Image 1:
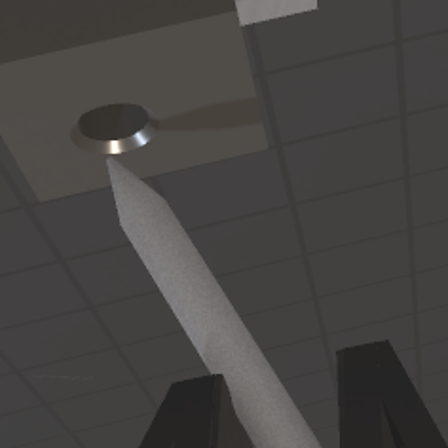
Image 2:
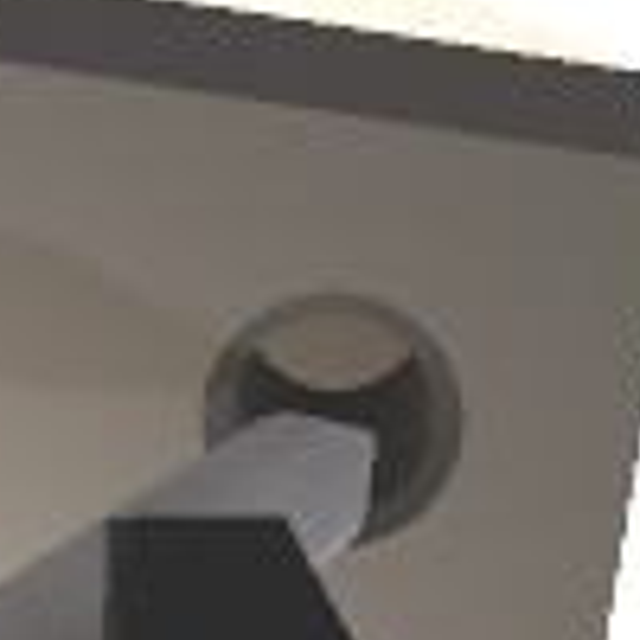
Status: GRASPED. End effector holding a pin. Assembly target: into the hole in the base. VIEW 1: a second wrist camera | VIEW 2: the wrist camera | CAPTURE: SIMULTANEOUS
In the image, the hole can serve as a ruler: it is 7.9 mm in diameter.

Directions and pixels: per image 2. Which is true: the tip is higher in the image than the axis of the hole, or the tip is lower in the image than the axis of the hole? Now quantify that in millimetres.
0 mm
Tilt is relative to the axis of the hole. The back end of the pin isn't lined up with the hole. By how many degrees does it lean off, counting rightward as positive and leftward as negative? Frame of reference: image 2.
-17.9°
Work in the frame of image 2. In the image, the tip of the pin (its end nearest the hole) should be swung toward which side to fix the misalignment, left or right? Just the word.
left
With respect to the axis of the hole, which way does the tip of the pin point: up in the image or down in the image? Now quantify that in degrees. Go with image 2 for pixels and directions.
0.4 degrees up
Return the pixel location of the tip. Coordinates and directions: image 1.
(109, 159)
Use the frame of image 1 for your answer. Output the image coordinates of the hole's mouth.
(114, 129)
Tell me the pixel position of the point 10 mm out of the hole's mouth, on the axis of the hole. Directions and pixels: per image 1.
(130, 206)
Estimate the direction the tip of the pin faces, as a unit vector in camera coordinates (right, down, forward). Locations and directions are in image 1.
[-0.52, -0.76, 0.39]
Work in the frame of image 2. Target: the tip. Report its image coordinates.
(364, 440)
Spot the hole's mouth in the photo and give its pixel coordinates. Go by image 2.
(332, 420)
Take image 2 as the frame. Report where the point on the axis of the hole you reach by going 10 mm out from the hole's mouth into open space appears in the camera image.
(331, 480)
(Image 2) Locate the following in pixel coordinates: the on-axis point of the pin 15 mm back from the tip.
(230, 532)
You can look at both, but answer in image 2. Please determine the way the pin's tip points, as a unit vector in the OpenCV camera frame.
[0.34, -0.20, 0.92]
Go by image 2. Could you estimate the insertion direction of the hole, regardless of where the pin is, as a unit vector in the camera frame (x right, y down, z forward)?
[0.03, -0.21, 0.98]
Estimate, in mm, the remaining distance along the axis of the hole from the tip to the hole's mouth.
3 mm
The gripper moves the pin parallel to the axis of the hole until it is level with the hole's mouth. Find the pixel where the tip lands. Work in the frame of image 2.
(364, 420)
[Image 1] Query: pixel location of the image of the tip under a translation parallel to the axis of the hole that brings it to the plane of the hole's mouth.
(104, 132)
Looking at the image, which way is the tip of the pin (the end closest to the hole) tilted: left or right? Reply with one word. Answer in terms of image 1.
left
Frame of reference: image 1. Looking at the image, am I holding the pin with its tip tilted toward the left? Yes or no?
Yes
